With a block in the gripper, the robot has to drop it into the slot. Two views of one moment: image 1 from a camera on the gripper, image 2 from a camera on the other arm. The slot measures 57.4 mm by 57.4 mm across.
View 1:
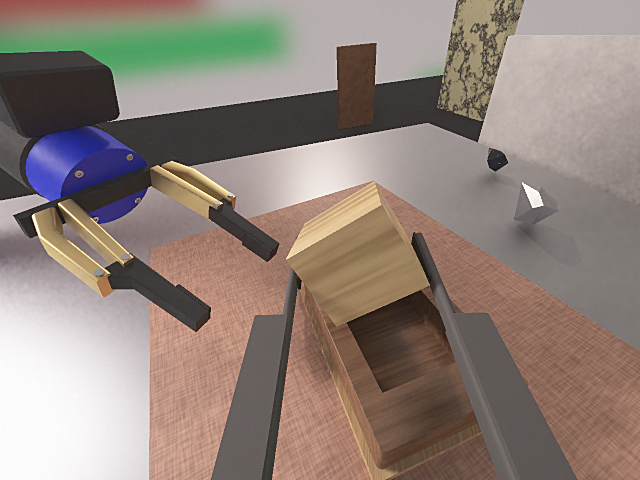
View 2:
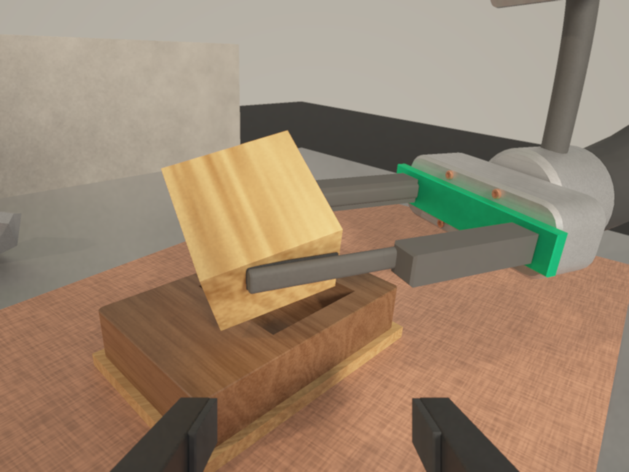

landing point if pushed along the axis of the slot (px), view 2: [258, 307]
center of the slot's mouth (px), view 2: [277, 288]
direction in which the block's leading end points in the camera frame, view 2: [-0.02, 0.52, 0.85]
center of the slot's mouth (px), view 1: [401, 328]
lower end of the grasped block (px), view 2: [258, 258]
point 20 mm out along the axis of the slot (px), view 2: [278, 253]

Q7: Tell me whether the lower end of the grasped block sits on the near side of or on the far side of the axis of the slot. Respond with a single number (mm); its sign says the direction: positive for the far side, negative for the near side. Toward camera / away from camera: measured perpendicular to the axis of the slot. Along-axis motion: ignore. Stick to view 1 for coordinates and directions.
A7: 11
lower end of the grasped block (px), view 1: [377, 280]

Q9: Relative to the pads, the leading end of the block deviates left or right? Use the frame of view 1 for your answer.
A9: right
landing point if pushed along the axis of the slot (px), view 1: [375, 308]
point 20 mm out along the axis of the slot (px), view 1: [405, 307]
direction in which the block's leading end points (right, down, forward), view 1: [0.55, 0.79, 0.26]
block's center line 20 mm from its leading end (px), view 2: [254, 235]

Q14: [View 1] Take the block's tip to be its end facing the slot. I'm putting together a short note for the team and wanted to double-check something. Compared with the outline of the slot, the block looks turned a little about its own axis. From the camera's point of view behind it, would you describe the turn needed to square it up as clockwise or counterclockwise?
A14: Counterclockwise

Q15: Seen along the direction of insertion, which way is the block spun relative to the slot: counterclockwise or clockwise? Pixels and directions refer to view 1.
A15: It's spun clockwise.

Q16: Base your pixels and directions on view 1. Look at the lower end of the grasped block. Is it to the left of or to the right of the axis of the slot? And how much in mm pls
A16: 17 mm left

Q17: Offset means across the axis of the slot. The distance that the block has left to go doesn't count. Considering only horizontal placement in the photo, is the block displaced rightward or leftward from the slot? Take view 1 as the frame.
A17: It's displaced leftward.

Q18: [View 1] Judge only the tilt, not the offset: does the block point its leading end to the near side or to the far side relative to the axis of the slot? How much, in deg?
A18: 8.5° to the near side

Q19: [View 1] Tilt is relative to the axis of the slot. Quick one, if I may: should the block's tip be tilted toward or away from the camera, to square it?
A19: Away
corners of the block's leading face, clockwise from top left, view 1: [342, 276], [410, 242], [430, 285], [336, 327]

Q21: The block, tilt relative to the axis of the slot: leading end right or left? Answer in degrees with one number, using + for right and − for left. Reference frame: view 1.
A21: 34.0
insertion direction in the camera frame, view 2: [-0.05, 0.92, 0.40]
